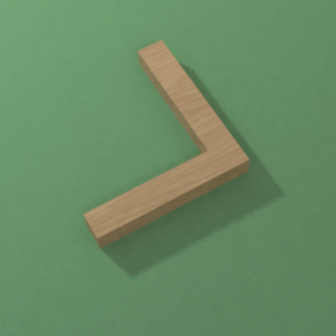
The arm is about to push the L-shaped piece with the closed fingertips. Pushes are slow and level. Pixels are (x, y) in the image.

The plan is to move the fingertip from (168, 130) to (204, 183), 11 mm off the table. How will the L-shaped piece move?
It slides along with almost no turn.
